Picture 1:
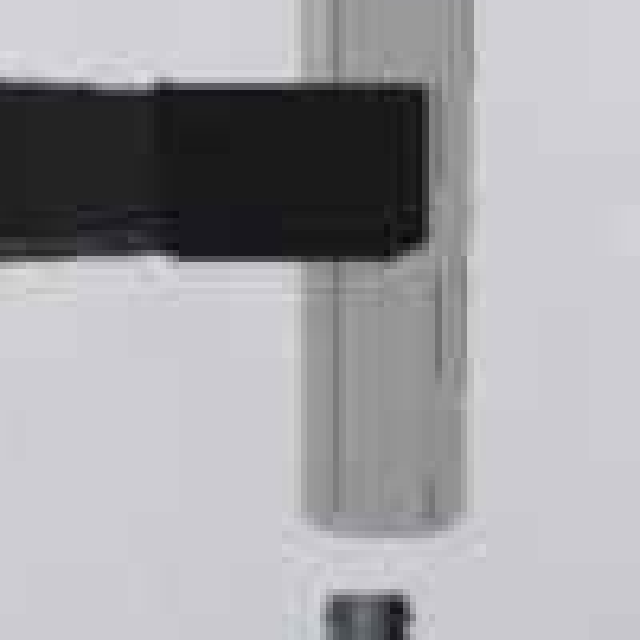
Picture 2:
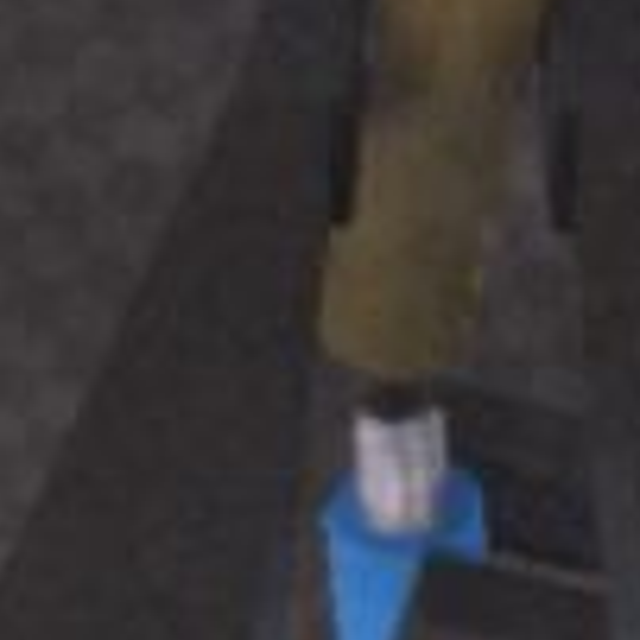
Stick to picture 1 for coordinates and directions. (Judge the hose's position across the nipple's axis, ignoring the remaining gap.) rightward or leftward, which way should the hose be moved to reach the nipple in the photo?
leftward
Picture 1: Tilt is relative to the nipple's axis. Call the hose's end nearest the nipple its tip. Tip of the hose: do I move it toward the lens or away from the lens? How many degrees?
Toward the lens, 15°
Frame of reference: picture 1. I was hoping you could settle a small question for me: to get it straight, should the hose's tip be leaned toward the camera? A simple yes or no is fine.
Yes
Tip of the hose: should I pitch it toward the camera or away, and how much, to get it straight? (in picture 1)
Toward, 15°
